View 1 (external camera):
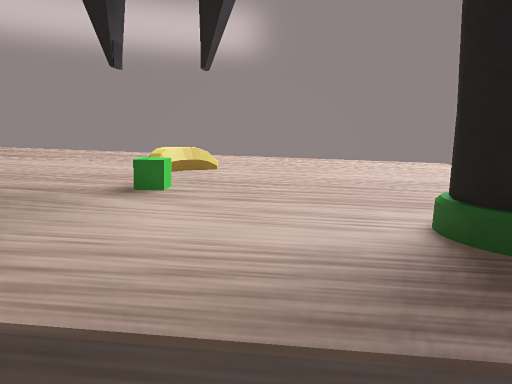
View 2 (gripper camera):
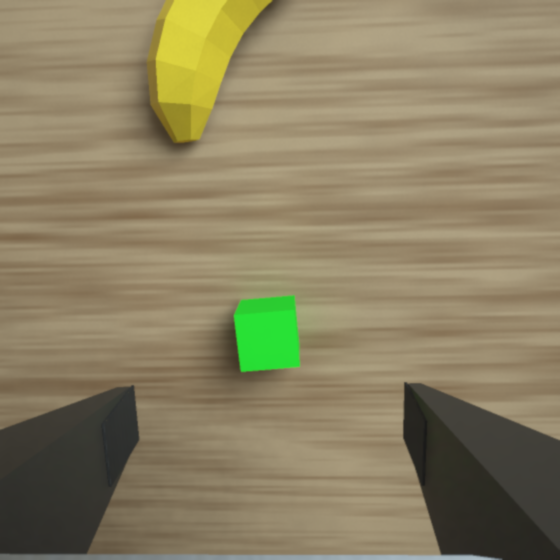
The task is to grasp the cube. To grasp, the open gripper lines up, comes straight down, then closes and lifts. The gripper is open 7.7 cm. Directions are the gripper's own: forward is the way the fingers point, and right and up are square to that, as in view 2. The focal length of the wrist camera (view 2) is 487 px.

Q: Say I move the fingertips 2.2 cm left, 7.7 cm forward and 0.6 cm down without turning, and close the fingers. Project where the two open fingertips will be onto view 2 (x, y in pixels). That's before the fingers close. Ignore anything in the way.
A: (145, 342) and (316, 339)

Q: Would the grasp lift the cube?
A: No

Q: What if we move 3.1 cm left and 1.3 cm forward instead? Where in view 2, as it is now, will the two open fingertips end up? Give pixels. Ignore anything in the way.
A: (53, 393) and (293, 390)

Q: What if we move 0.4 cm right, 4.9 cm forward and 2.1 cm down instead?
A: (190, 402) and (385, 400)

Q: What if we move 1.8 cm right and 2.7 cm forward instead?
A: (214, 374) and (441, 371)

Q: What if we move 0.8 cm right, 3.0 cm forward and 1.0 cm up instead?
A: (185, 343) and (409, 340)

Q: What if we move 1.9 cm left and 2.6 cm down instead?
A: (82, 491) and (335, 491)

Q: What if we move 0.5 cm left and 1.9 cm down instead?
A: (126, 471) and (384, 470)
